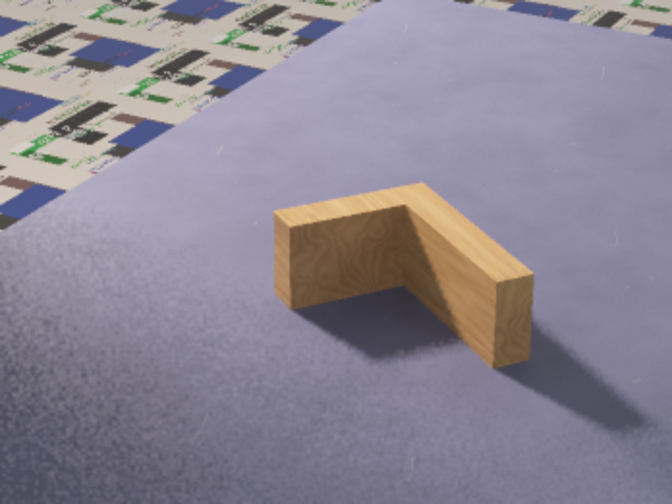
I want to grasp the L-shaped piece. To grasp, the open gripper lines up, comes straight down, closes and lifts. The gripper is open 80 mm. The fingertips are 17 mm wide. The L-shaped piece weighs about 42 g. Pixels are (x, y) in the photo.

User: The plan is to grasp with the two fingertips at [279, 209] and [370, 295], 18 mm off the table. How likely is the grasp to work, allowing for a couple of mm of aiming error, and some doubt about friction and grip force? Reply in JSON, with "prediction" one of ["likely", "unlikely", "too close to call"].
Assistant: {"prediction": "likely"}
